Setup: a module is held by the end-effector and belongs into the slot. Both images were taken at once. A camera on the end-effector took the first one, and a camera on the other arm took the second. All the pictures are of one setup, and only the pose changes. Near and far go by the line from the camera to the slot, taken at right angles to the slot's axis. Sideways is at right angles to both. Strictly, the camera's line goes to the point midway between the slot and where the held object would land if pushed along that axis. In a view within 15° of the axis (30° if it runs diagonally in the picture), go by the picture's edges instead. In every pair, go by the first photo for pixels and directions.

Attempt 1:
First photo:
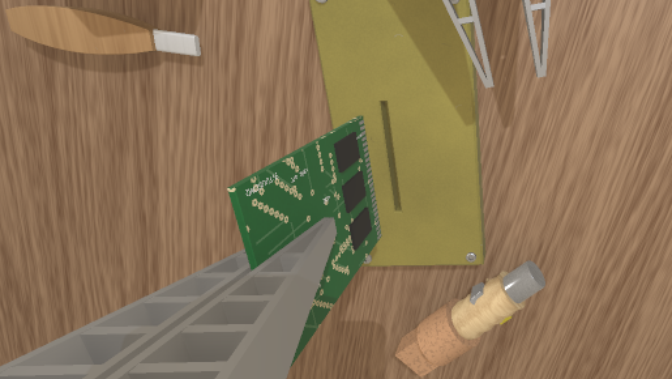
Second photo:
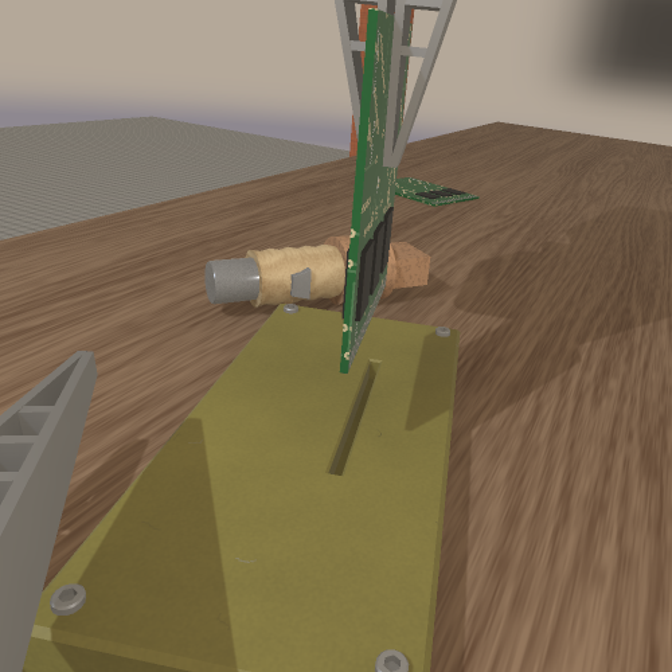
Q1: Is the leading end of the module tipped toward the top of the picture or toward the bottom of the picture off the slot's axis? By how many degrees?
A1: 0°

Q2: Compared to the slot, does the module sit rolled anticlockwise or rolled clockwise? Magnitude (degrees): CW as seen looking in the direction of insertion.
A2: 0°
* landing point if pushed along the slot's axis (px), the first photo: (390, 159)

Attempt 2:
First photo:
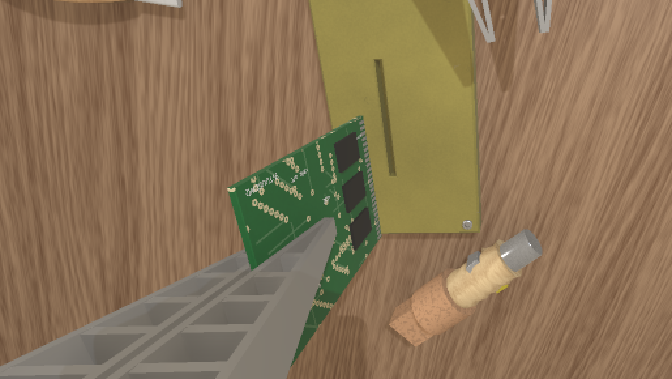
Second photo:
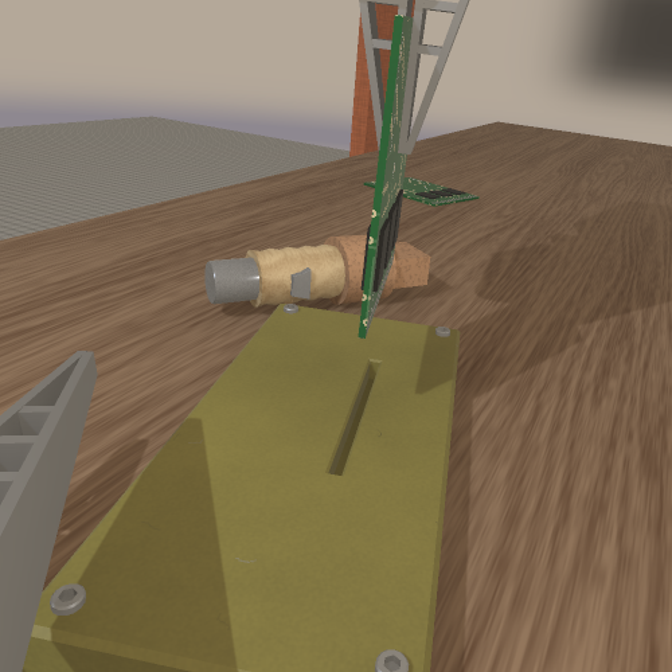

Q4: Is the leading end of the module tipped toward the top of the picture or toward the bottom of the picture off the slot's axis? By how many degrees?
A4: down, 2°

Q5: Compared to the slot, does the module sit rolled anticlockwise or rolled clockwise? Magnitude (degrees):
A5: anticlockwise, 1°
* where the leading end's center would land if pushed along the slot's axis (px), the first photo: (389, 157)

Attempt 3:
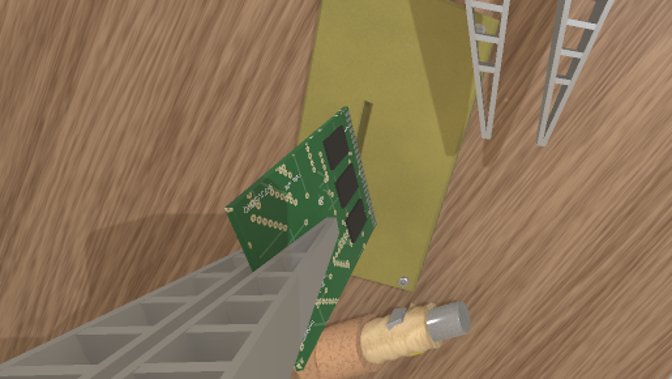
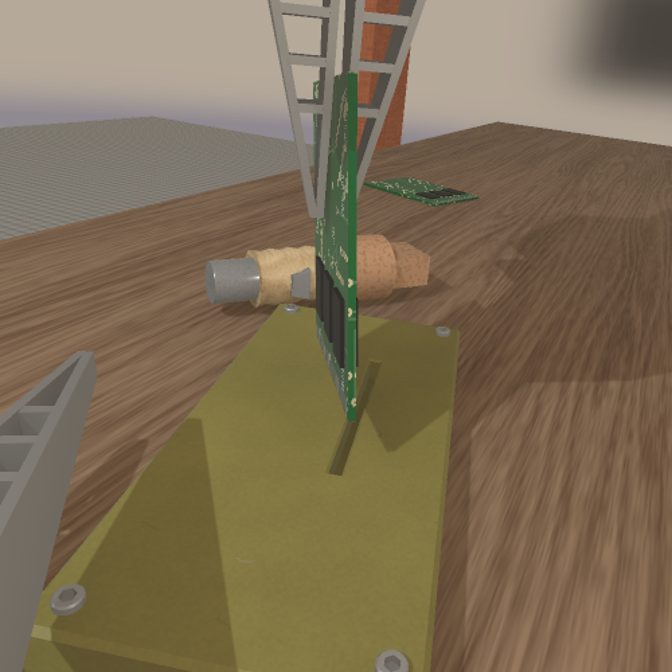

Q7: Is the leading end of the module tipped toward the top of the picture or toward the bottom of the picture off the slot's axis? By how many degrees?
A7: up, 6°

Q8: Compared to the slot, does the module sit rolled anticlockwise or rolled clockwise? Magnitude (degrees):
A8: anticlockwise, 22°
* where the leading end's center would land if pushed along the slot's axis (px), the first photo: (372, 159)

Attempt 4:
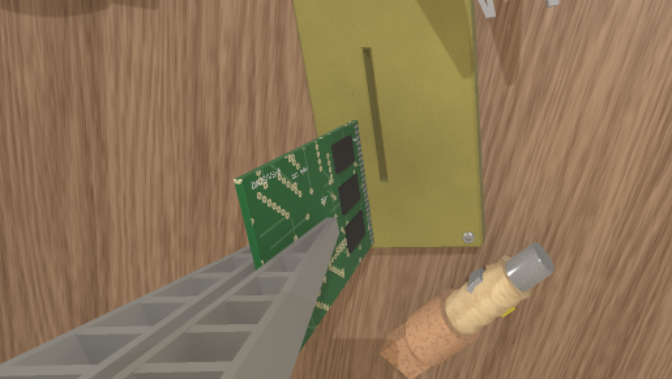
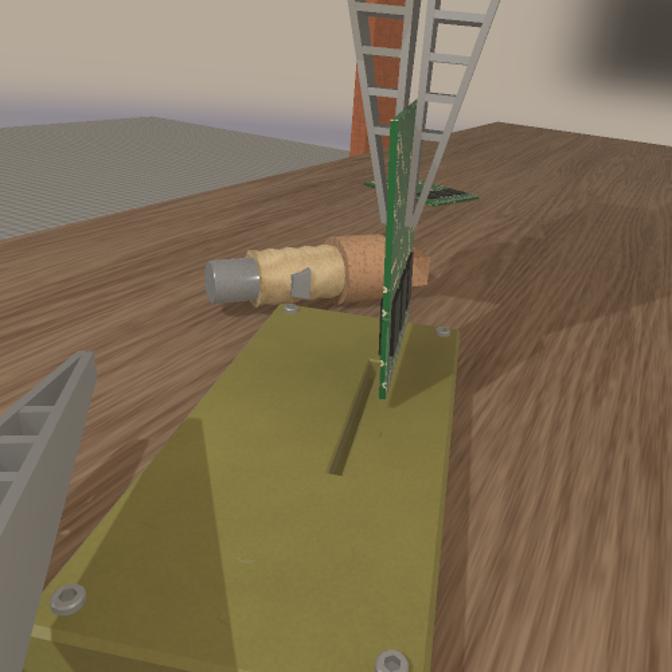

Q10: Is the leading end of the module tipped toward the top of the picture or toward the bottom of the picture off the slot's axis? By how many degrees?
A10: down, 1°

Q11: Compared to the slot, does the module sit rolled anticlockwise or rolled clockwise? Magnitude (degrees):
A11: 0°
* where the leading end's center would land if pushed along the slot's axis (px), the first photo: (368, 179)

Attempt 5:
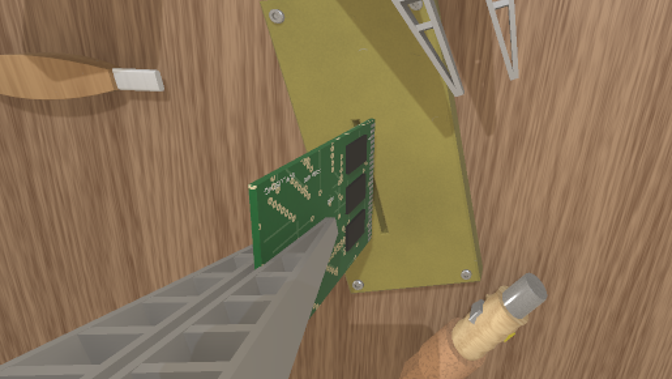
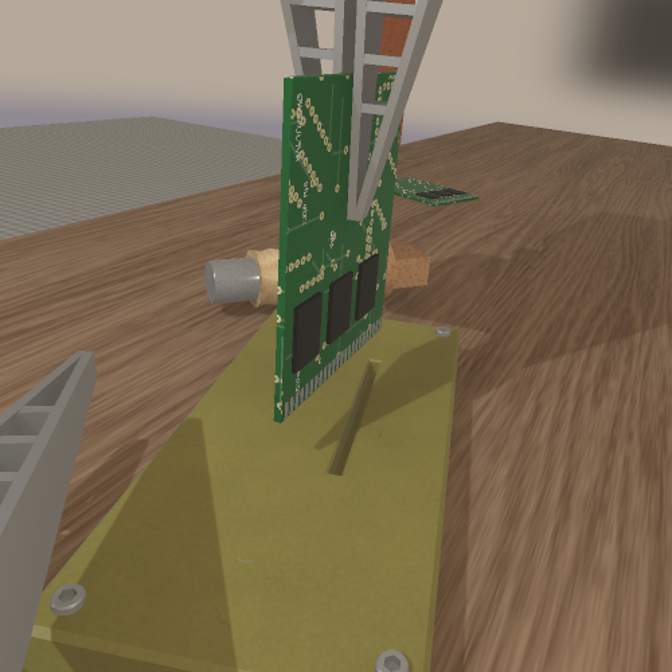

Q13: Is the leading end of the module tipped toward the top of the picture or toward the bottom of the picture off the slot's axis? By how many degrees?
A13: down, 1°

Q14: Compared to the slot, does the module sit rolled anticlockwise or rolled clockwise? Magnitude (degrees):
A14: clockwise, 15°
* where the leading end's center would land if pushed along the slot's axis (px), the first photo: (382, 170)

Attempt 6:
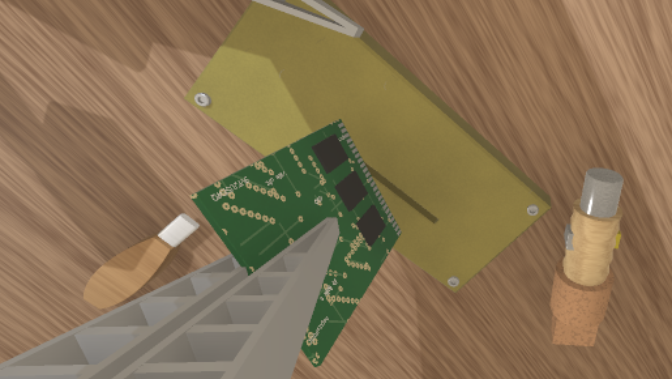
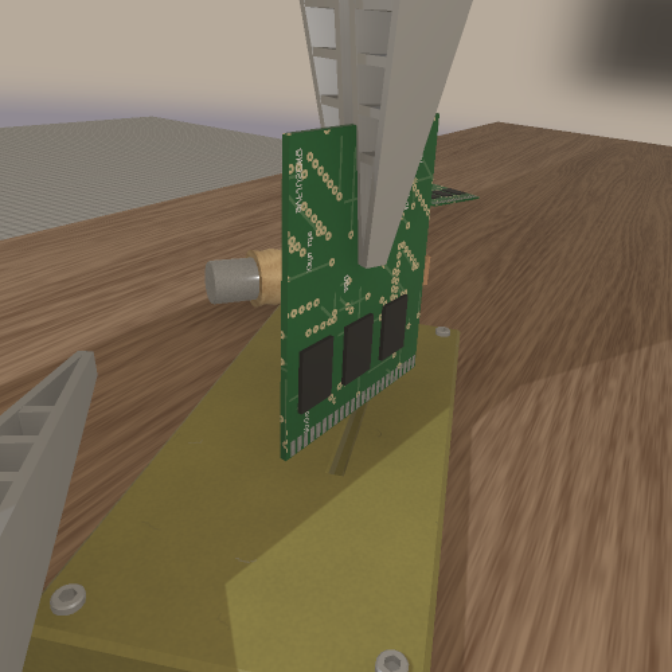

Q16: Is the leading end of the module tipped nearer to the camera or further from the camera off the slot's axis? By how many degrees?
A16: further, 1°

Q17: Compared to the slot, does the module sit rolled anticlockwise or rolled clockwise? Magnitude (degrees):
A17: clockwise, 26°
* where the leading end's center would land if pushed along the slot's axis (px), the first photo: (374, 175)
